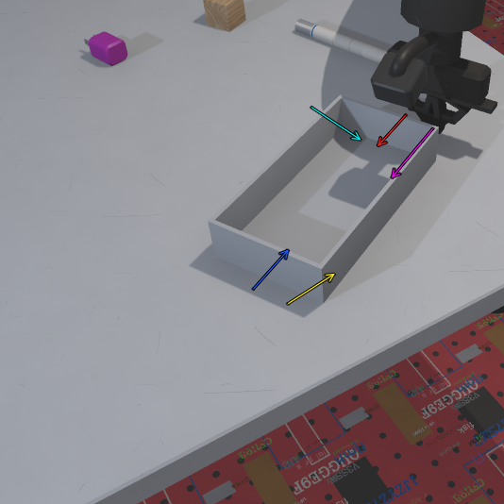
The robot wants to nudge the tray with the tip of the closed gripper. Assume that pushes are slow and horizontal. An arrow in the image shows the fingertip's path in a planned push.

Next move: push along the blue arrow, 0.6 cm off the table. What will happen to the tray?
It slides along with almost no turn.
